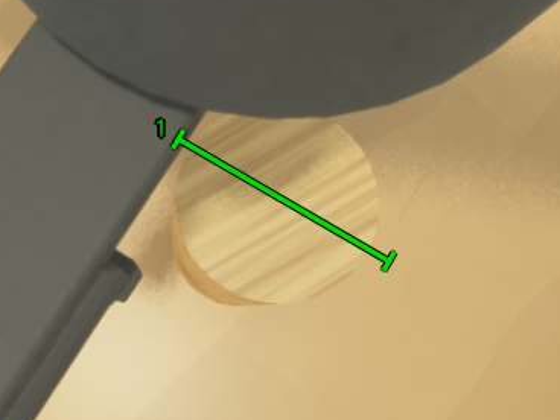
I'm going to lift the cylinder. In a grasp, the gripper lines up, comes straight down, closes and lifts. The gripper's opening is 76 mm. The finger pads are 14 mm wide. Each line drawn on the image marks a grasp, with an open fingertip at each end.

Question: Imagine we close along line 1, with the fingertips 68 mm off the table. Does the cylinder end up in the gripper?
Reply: Yes.
